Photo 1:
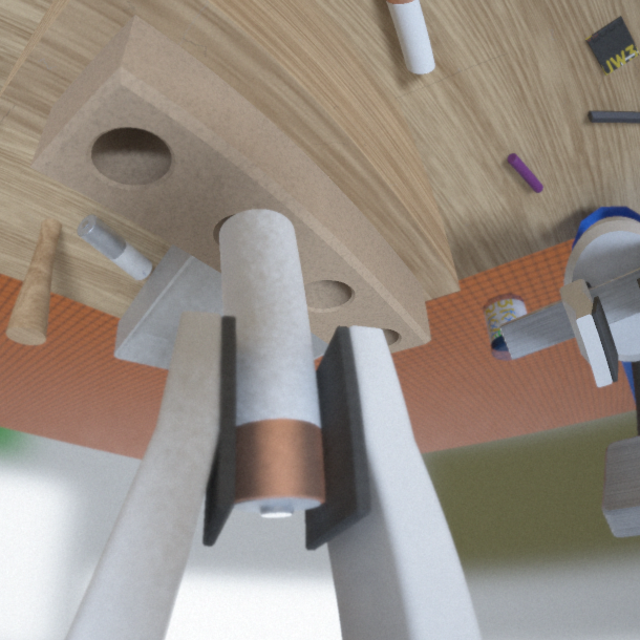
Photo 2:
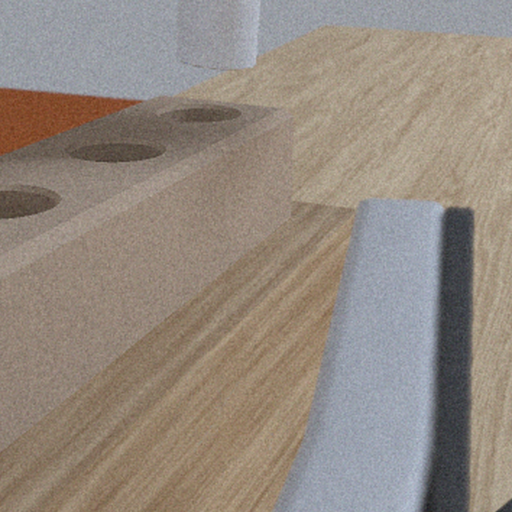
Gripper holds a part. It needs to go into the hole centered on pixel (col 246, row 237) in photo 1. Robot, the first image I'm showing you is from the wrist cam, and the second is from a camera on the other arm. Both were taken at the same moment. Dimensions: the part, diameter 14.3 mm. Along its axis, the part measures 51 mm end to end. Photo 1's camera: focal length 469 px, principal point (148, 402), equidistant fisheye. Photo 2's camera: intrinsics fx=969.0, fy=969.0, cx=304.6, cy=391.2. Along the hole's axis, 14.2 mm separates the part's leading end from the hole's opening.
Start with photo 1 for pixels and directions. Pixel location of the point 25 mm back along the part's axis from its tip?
(268, 350)
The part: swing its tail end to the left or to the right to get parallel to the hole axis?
Left
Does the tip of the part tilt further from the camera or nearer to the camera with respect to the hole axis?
Further
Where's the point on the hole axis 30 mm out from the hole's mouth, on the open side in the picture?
(247, 351)
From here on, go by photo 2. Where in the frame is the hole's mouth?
(115, 149)
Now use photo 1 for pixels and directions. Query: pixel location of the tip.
(256, 233)
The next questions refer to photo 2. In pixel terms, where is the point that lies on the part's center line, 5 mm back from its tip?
(217, 33)
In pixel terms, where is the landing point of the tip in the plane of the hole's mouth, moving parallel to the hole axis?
(216, 141)
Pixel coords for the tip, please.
(215, 62)
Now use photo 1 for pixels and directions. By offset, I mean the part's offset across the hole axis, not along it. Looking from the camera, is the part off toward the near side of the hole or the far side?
Near side
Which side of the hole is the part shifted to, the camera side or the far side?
The camera side, 19.1 mm.
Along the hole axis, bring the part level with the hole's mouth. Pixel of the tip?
(254, 181)
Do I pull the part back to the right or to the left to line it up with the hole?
left
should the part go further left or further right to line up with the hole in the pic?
further left
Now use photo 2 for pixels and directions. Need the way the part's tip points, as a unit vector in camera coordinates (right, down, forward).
[-0.10, 0.87, 0.49]
